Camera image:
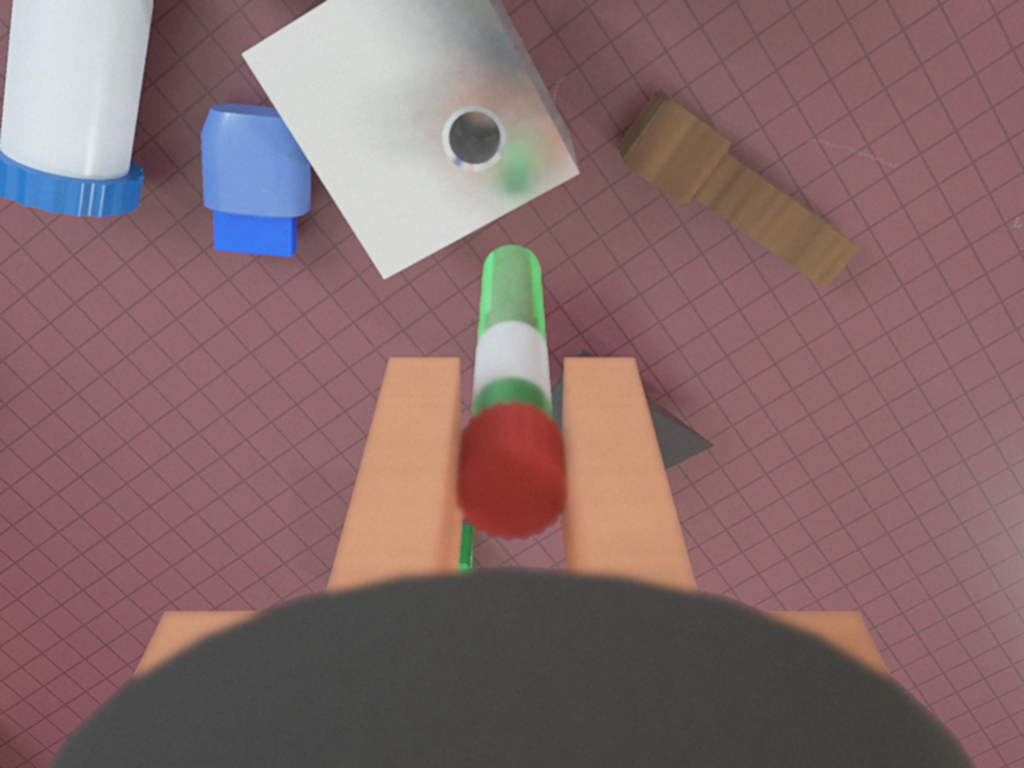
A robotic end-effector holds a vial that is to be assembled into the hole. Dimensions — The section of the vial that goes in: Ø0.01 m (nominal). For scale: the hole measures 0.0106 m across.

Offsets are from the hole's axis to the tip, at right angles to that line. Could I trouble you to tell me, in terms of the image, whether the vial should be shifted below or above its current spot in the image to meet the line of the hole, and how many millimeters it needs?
Above, 17 mm
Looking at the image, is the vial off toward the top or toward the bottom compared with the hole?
It's off toward the bottom of the image.
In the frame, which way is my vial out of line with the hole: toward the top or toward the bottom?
bottom
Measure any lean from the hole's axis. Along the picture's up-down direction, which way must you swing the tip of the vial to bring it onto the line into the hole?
Downward
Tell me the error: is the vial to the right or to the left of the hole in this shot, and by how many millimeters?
To the right, 8 millimeters
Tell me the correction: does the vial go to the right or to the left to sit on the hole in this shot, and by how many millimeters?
To the left, 8 millimeters
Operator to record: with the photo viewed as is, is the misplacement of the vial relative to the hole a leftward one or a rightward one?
Rightward
